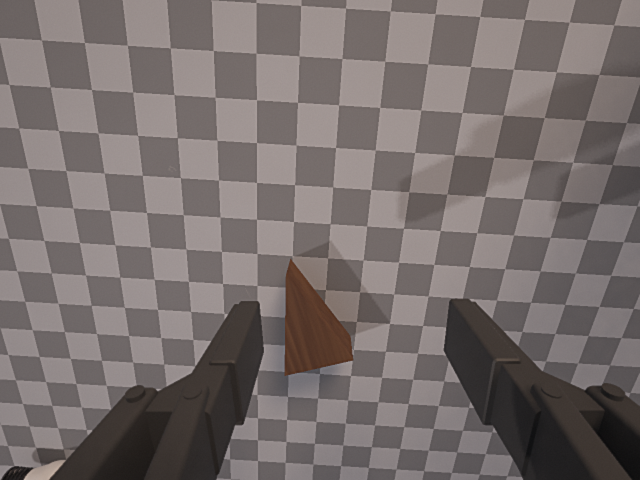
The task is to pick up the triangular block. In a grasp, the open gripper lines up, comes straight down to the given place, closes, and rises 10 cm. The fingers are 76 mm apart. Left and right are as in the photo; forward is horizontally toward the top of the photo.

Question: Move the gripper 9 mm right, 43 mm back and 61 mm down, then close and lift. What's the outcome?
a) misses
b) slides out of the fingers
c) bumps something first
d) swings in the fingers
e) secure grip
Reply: c

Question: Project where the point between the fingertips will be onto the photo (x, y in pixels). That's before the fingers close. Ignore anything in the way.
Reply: [358, 330]

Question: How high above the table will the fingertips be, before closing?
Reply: 16 mm

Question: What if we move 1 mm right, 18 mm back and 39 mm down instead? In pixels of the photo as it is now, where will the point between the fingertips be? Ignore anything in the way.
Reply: [348, 314]

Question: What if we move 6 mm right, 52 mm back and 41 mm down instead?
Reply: [354, 363]

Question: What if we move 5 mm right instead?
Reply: [365, 326]

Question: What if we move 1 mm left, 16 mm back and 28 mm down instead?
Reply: [345, 323]

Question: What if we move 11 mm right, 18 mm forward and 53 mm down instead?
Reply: [366, 244]

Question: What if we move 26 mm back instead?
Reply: [351, 377]
